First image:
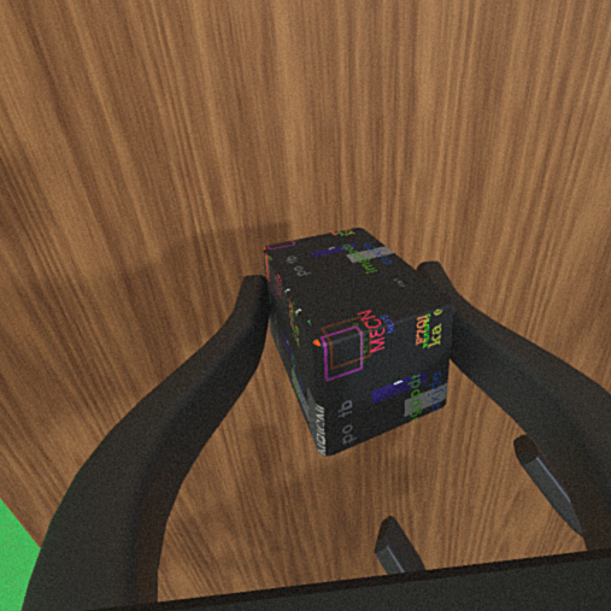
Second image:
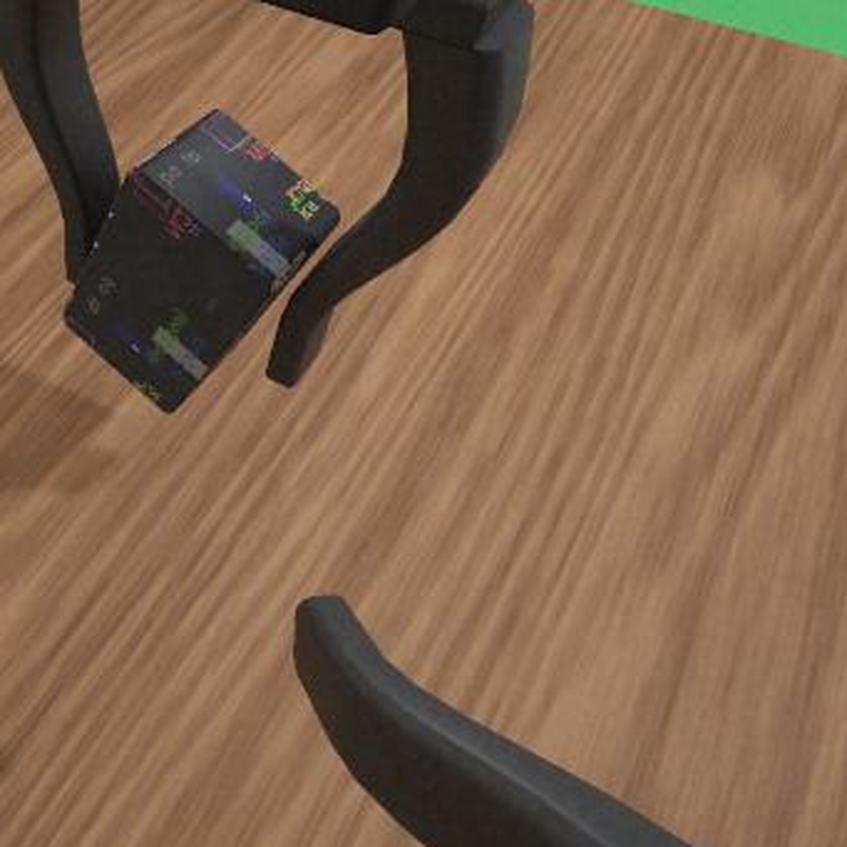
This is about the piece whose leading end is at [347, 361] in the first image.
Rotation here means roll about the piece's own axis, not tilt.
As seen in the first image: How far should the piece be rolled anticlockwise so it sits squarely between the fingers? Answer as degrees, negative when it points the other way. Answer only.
-20
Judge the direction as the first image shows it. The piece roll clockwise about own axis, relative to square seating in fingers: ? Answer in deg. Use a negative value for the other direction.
-20
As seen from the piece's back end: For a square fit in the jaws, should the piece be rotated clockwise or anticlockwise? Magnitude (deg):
20° clockwise
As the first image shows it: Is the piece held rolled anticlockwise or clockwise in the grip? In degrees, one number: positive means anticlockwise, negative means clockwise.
20
